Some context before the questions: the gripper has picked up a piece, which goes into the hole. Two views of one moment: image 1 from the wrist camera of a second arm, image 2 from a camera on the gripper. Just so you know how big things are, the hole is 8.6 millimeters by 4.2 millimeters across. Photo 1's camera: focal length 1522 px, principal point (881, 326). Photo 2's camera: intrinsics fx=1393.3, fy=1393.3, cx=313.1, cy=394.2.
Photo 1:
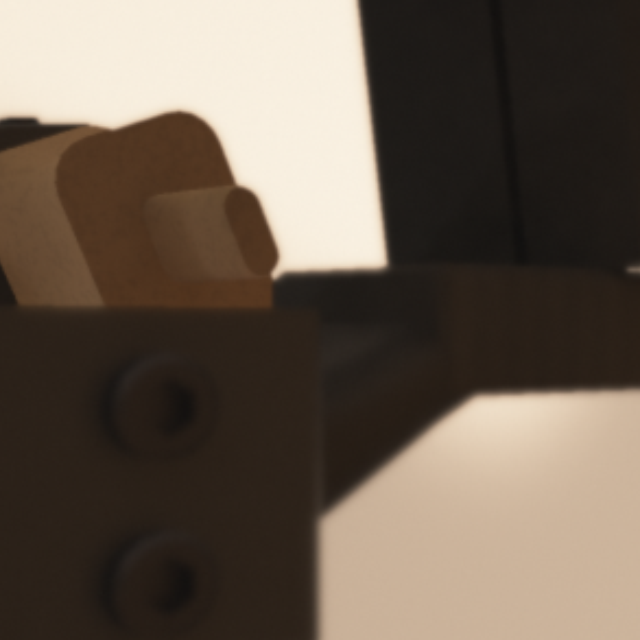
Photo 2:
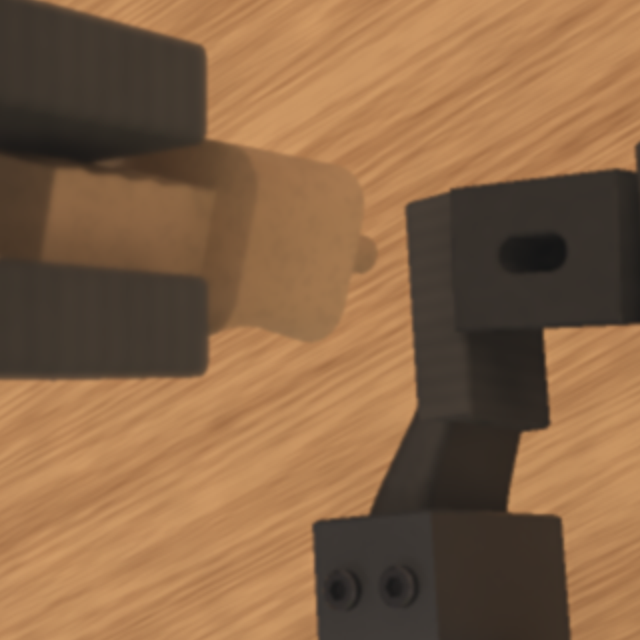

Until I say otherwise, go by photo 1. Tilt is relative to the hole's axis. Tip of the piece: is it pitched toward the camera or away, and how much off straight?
Toward, 3.0°
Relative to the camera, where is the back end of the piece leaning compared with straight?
Away from the camera
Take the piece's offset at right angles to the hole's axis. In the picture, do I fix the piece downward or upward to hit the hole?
Fix it upward in the picture.
